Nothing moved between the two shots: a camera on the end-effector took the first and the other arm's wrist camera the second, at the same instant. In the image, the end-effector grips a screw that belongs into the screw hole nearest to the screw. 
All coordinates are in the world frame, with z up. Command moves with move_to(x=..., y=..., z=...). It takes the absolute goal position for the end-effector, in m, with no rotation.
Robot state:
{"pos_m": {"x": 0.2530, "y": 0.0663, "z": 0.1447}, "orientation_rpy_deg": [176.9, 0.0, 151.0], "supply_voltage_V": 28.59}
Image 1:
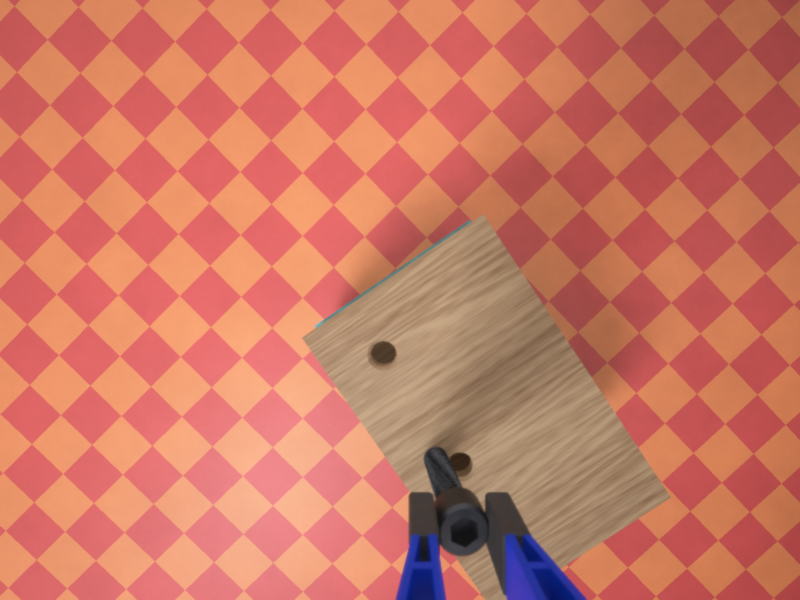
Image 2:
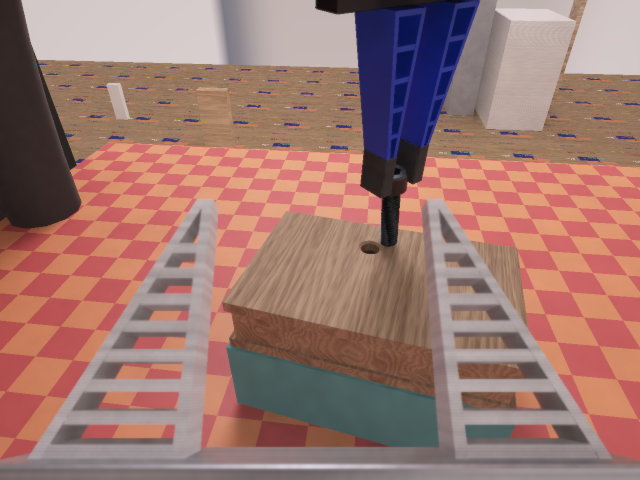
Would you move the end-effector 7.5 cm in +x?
move_to(x=0.3280, y=0.0663, z=0.1447)

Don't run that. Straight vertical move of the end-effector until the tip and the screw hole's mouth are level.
move_to(x=0.2530, y=0.0663, z=0.1428)
